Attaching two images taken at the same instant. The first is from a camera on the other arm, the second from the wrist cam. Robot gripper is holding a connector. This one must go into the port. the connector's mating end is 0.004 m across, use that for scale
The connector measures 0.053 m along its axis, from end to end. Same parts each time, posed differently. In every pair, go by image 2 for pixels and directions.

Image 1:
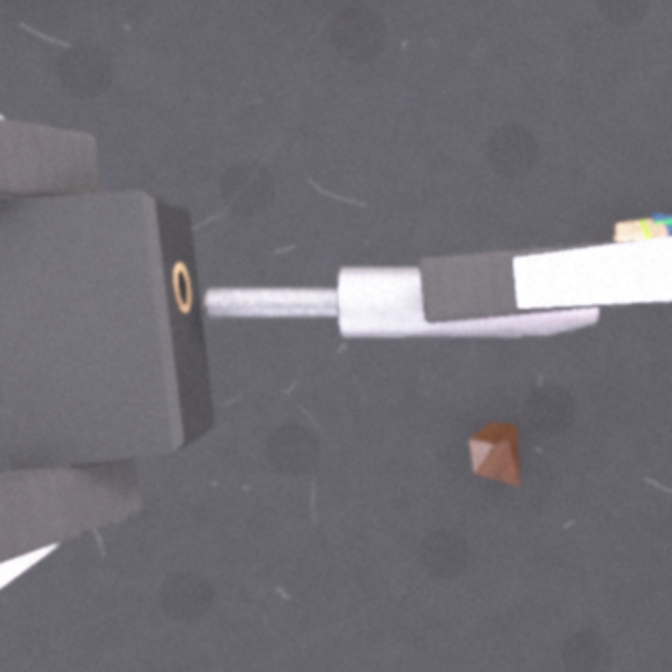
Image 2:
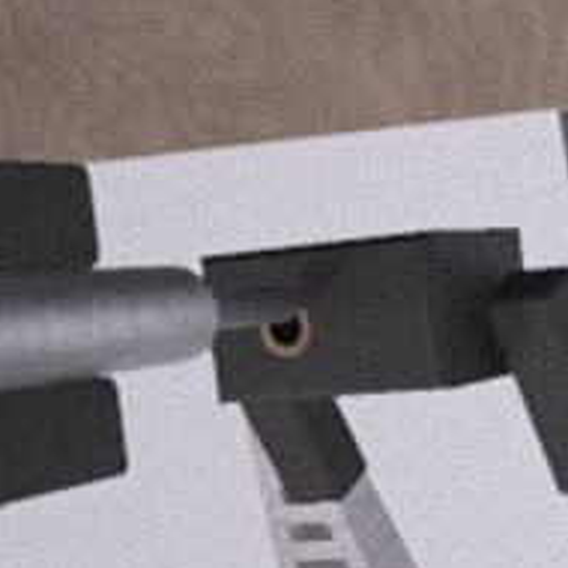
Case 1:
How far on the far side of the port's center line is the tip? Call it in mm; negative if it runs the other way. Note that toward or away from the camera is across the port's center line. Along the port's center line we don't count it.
-2.2
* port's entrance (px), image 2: (285, 327)
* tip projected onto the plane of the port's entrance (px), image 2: (298, 302)

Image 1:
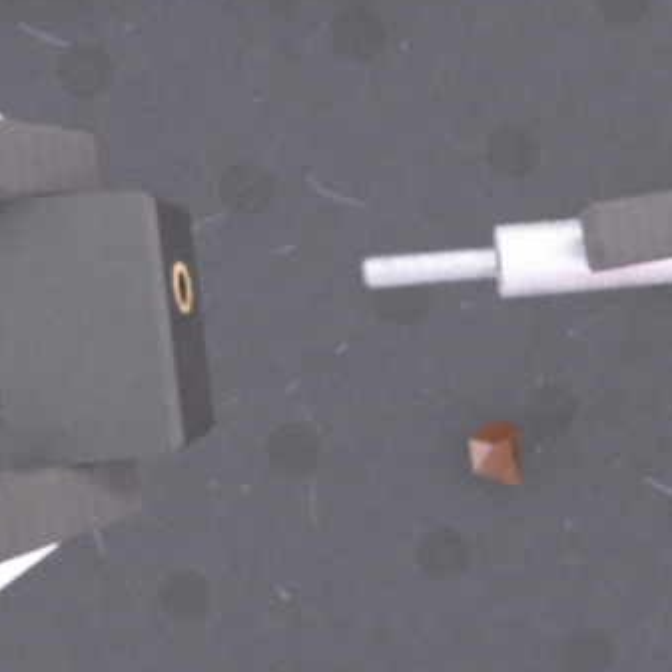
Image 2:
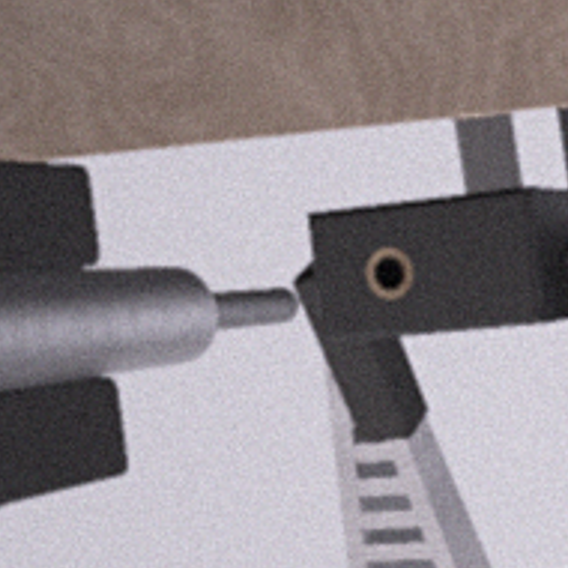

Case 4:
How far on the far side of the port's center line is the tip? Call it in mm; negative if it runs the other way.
-0.4
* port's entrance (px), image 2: (389, 273)
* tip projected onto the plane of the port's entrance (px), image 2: (394, 294)

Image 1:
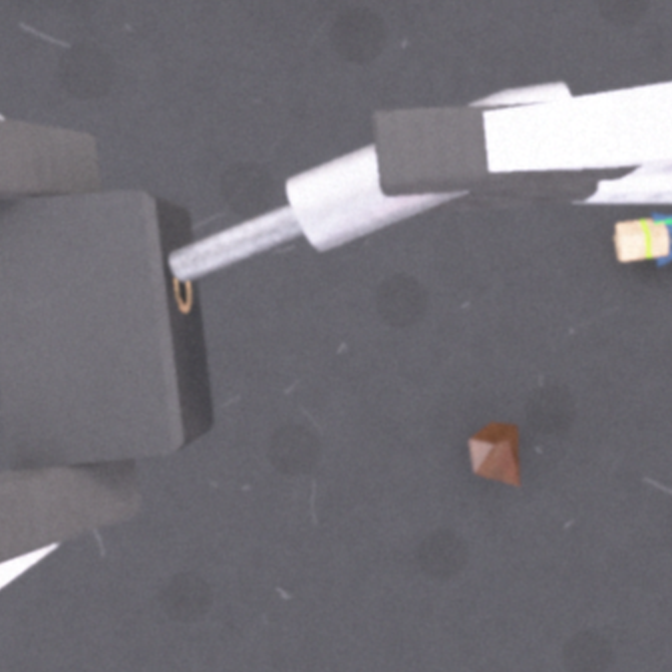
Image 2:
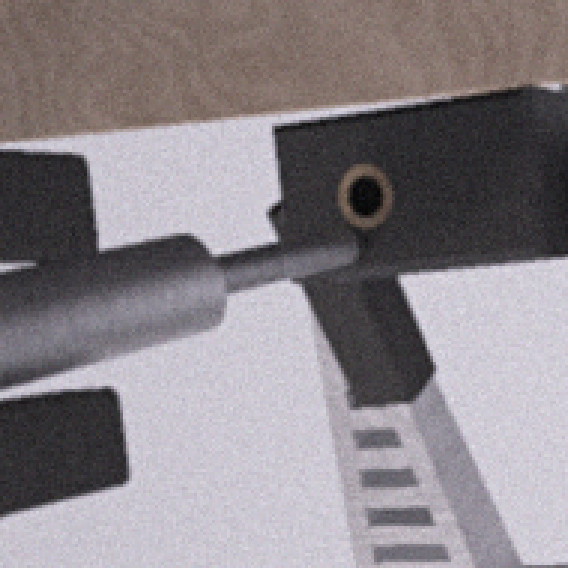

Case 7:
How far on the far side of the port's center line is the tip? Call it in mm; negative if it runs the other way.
1.7
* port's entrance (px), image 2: (365, 196)
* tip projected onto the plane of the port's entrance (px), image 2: (353, 243)

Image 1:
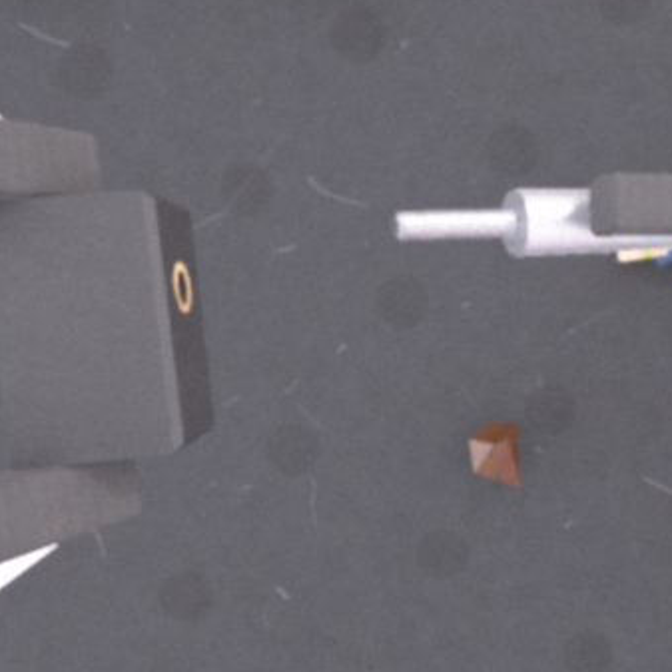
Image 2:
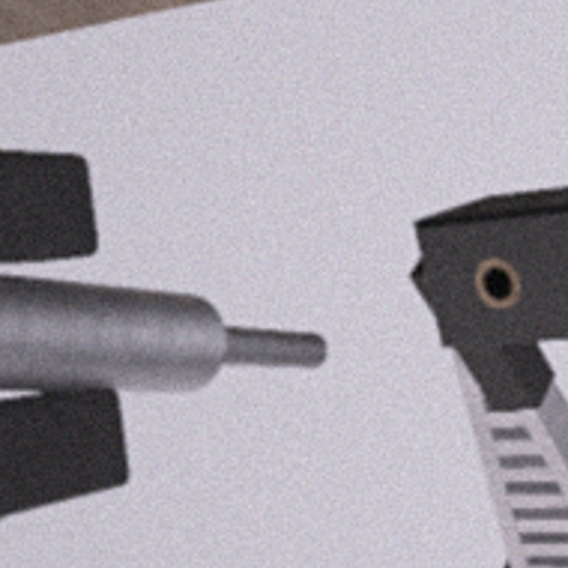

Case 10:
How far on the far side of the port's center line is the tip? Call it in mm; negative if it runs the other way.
5.5
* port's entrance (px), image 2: (497, 283)
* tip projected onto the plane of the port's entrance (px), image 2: (460, 286)

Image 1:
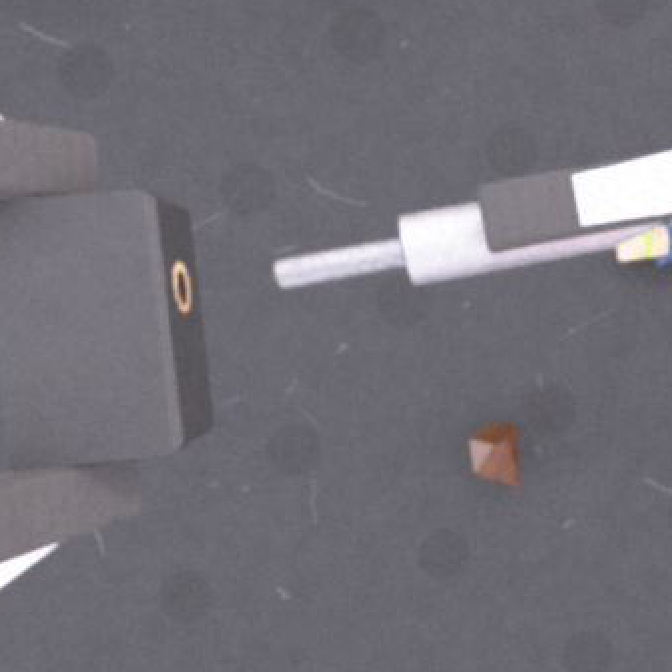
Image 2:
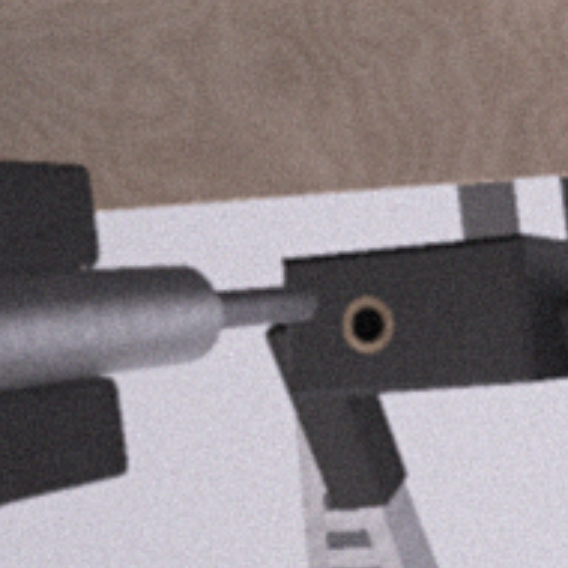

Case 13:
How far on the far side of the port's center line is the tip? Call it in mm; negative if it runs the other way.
0.8
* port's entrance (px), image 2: (367, 324)
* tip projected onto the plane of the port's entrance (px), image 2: (361, 302)
